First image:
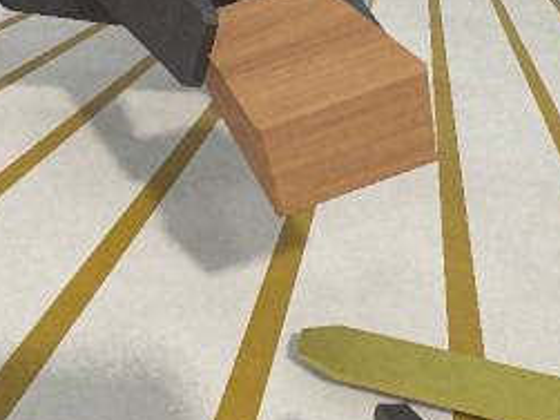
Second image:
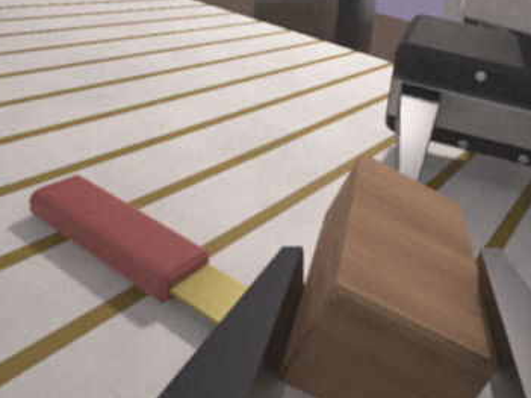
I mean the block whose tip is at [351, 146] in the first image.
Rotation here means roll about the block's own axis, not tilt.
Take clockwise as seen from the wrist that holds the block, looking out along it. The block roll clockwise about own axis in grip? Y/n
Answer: yes

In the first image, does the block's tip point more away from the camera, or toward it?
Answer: toward

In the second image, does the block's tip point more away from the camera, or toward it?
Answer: away

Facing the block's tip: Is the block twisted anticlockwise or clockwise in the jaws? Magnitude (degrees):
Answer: anticlockwise, 29 deg

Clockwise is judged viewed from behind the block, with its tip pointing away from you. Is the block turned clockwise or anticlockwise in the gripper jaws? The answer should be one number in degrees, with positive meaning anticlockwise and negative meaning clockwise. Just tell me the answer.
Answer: -29

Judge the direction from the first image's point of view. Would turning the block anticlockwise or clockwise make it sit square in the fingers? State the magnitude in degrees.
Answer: clockwise, 29 deg
